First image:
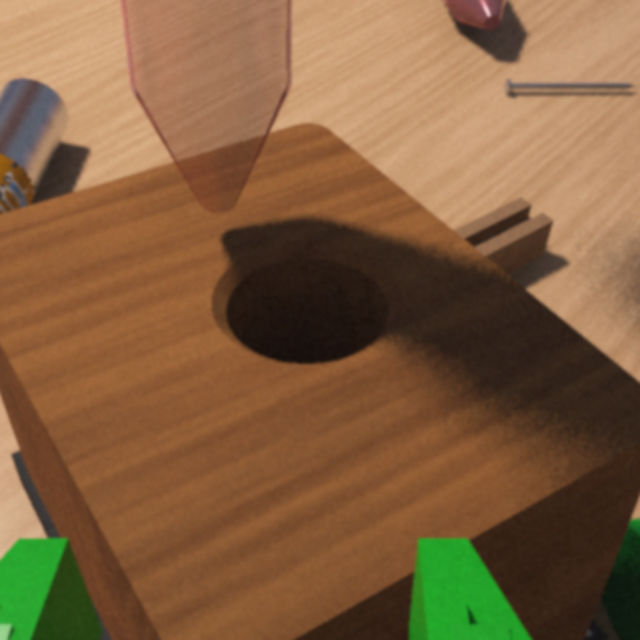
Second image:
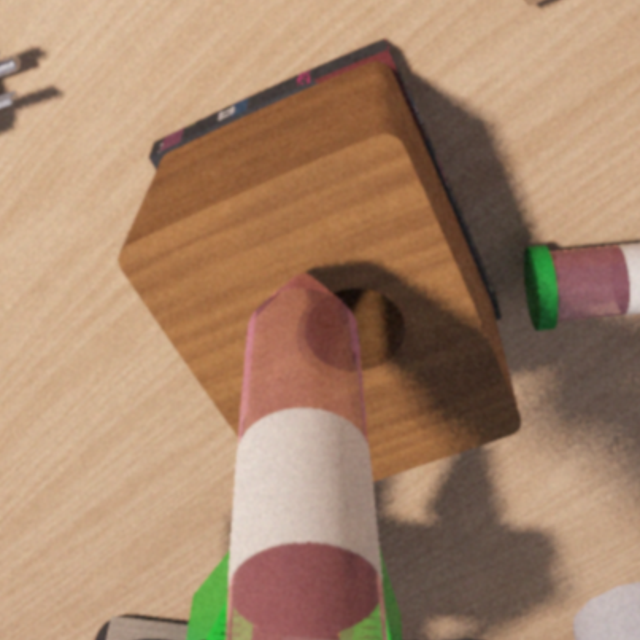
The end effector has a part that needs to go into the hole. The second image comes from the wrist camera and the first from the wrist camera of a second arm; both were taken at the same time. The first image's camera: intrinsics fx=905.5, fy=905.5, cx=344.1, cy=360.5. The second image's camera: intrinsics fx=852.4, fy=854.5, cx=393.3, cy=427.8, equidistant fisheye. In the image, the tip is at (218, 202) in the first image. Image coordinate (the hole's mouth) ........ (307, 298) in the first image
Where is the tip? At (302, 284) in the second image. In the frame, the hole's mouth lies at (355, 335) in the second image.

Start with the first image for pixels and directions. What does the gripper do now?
Tilt the part's rear end 2° to the left, pivoting on its tip. Move the part 13 mm to the right and 18 mm nearer to the camera. Then push it straight in.
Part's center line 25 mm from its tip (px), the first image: (209, 51)
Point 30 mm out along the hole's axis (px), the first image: (304, 117)
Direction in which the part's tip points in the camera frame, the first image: [-0.05, 0.73, 0.68]
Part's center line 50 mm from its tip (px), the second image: (303, 429)
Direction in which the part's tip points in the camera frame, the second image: [-0.09, -0.65, 0.75]
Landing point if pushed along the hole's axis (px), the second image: (303, 271)
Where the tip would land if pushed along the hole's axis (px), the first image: (221, 232)

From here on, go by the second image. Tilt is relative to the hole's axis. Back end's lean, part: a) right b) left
a
